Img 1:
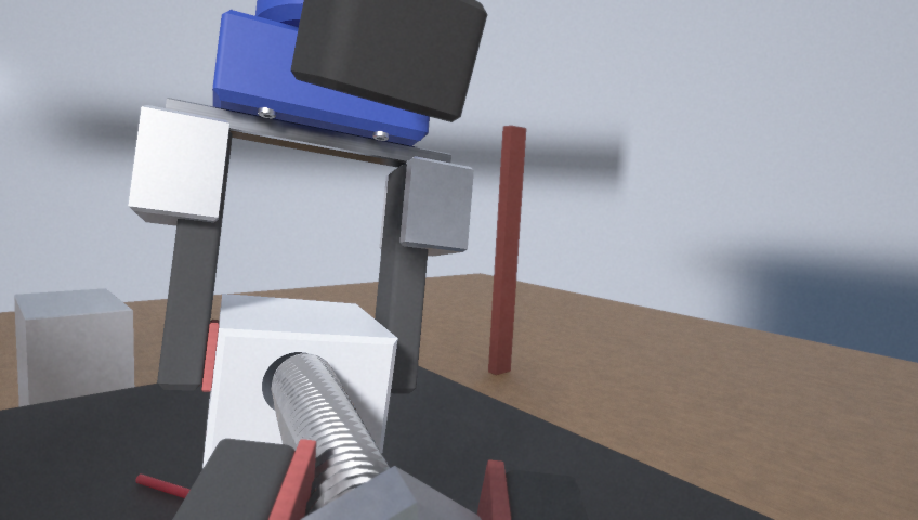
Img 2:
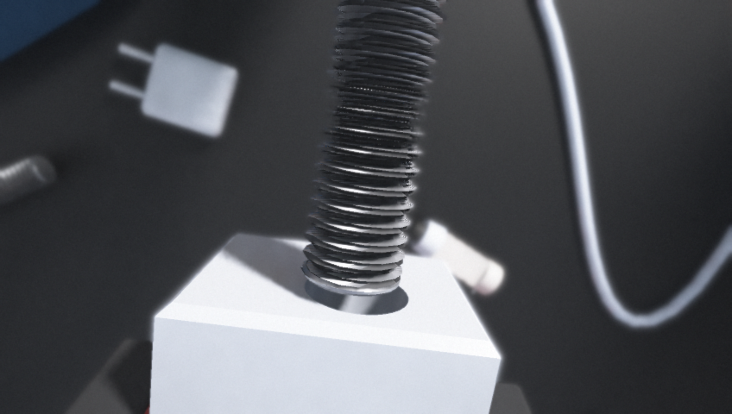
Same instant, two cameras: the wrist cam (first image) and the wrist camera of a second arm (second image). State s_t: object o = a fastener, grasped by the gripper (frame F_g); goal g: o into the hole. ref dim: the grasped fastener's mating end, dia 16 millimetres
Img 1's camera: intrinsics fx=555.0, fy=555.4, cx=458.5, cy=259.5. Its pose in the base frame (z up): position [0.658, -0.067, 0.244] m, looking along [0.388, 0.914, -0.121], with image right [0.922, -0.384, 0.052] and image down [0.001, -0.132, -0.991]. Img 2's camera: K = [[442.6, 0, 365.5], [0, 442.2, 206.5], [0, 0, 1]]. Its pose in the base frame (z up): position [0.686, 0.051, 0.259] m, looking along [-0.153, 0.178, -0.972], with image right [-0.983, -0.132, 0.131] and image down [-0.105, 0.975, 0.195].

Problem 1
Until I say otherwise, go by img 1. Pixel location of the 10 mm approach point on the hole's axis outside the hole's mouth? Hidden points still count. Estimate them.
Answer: (300, 396)
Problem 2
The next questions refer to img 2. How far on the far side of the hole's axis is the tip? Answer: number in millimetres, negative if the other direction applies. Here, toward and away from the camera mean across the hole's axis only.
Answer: -1.4
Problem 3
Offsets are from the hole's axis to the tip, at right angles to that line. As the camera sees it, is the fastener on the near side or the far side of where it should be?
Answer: the near side
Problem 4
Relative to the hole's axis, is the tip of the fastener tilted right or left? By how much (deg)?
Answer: 0 degrees
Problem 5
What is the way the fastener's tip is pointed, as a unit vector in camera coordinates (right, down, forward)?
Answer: [-0.15, 0.97, 0.21]
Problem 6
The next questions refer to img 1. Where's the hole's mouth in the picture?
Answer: (296, 383)
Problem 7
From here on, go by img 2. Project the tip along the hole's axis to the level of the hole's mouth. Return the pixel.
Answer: (348, 292)
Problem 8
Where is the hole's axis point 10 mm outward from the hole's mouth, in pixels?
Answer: (365, 231)
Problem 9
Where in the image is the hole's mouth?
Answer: (356, 290)
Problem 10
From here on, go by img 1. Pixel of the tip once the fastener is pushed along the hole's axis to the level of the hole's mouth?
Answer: (301, 379)
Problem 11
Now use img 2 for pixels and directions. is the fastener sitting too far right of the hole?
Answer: no
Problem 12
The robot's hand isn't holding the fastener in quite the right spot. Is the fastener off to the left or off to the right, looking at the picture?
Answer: It's off to the left.
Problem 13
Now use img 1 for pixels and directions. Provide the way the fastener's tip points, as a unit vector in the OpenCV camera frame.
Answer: [-0.38, -0.10, 0.92]
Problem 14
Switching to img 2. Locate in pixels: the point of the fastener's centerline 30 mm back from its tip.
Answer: (380, 79)
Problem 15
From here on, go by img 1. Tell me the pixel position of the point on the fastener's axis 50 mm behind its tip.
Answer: (337, 469)
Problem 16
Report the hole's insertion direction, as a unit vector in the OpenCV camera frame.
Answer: [-0.38, -0.10, 0.92]
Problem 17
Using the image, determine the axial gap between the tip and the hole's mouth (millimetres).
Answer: 2.8 mm
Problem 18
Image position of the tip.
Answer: (303, 382)
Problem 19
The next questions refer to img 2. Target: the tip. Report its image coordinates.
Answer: (350, 276)
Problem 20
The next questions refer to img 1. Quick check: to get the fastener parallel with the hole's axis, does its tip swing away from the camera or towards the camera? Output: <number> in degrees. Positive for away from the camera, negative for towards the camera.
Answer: 0
